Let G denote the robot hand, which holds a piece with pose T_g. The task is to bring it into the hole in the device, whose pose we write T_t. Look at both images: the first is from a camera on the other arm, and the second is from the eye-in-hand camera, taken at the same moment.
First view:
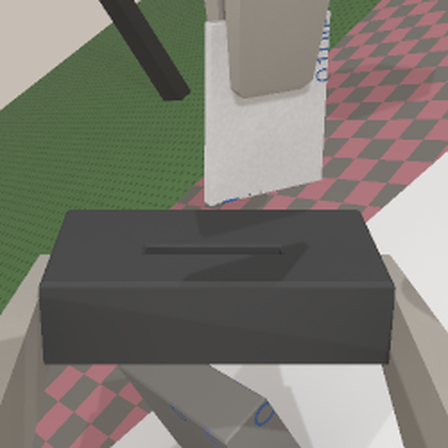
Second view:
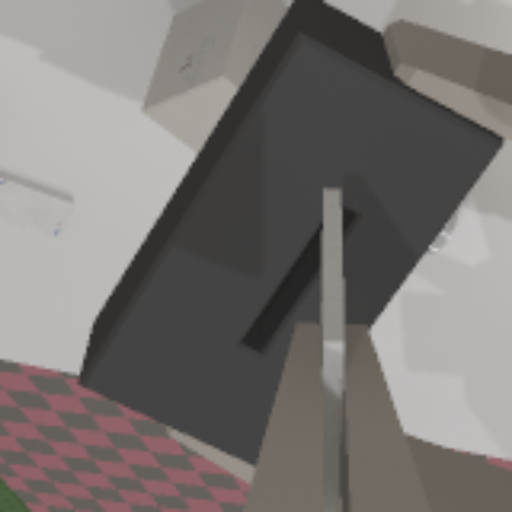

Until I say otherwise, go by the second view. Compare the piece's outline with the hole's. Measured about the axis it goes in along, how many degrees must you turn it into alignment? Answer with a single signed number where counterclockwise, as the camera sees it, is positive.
-29 degrees
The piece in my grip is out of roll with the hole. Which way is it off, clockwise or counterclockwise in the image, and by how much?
Counterclockwise, by 29°.
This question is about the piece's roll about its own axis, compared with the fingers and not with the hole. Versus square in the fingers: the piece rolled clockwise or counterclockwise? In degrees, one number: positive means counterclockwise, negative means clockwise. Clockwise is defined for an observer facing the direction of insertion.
0
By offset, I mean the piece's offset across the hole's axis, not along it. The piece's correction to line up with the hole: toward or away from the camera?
Away
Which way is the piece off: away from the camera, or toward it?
toward
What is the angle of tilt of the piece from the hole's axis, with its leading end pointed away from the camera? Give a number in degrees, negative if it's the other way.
0
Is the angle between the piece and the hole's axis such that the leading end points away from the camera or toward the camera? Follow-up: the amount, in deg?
0 deg
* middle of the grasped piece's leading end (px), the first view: (264, 191)
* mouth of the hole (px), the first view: (213, 249)
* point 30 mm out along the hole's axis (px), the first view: (214, 93)
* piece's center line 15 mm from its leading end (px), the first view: (267, 112)
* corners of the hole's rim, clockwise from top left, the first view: (146, 244), (280, 244), (282, 253), (144, 253)
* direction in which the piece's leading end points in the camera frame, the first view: [0.00, 0.95, 0.30]
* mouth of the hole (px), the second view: (297, 282)
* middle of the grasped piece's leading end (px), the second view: (330, 274)
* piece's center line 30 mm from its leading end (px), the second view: (331, 430)
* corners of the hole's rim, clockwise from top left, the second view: (335, 204), (356, 215), (260, 355), (240, 345)
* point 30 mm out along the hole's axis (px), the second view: (293, 426)
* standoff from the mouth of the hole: 11.3 mm
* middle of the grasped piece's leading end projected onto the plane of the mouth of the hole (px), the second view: (329, 227)
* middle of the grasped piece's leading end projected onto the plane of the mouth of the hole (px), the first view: (263, 247)
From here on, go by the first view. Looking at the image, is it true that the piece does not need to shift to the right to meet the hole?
Yes
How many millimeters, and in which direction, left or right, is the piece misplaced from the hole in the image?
9.2 mm, right
